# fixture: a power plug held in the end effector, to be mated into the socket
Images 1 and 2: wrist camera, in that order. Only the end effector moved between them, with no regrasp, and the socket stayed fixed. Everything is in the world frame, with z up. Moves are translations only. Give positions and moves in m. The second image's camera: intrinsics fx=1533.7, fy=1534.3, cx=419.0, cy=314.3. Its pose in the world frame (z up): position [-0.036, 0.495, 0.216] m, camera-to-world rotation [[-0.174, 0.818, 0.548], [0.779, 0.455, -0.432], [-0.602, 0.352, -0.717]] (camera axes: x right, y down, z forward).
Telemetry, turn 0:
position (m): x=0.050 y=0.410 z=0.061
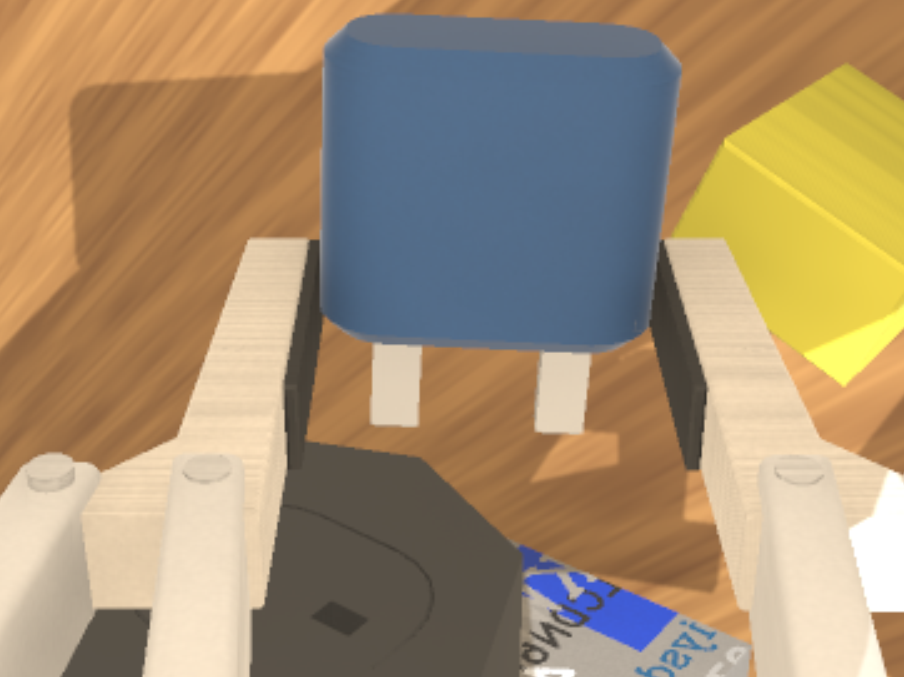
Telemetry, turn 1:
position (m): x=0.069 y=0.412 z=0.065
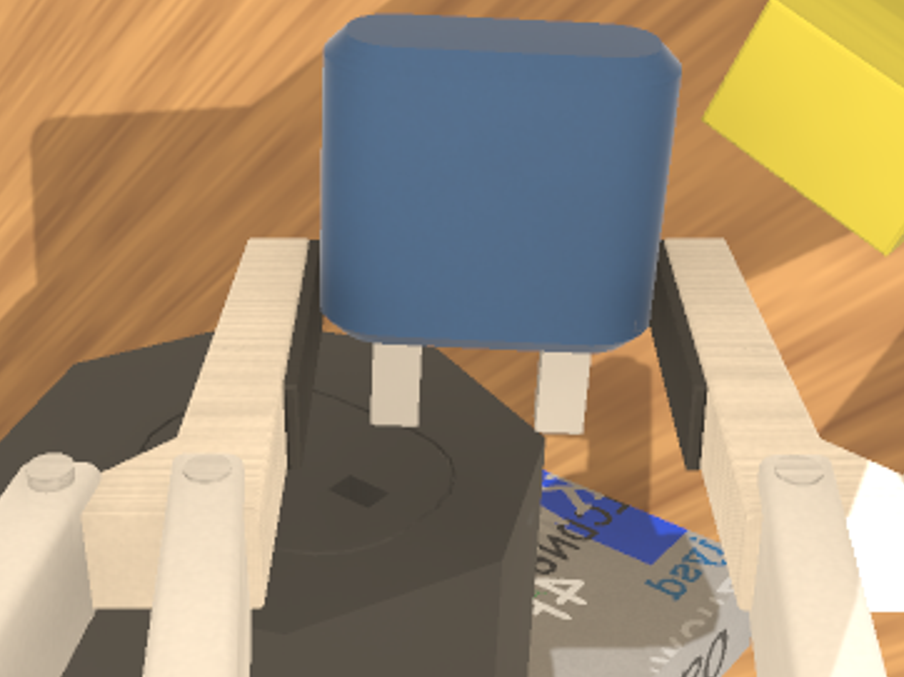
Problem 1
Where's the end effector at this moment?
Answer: x=0.069 y=0.412 z=0.065
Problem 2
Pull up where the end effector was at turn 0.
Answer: x=0.050 y=0.410 z=0.061
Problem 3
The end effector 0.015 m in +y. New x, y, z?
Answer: x=0.069 y=0.427 z=0.065
